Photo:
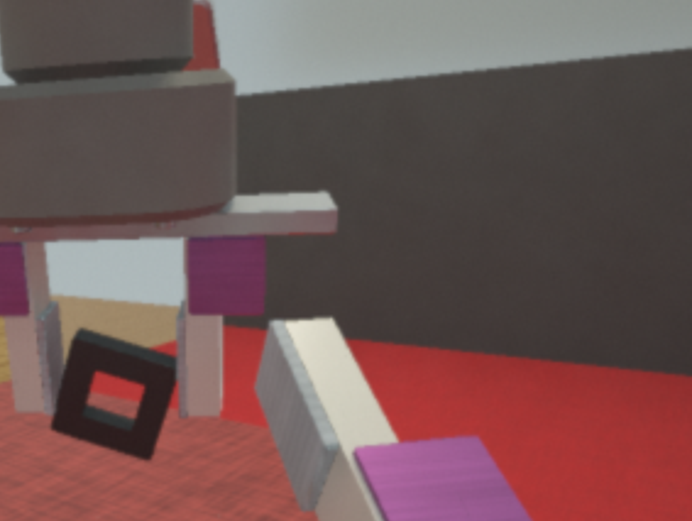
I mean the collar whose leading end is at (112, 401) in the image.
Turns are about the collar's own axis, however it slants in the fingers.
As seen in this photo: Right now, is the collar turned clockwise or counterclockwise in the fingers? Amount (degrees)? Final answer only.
Clockwise, 18°
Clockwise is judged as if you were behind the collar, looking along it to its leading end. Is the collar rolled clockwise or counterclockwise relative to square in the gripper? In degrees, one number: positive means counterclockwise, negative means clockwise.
18
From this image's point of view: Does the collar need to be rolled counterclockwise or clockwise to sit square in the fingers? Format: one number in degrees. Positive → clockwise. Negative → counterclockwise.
-18
